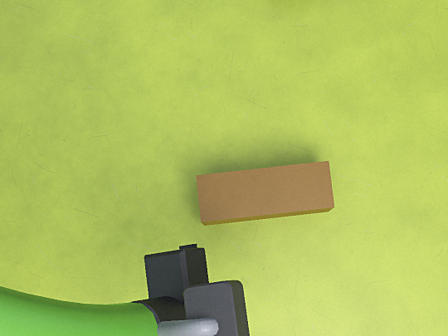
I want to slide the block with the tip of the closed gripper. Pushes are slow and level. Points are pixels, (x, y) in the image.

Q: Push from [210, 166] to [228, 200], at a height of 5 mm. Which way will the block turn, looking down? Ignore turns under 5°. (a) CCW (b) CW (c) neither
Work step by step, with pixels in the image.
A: In the image, it goes mostly down.
The center of mass is at [264, 194].
The push's line passes left of the center of mass.
Pushing down, left of the center of mass, turns it counterclockwise.
Answer: a
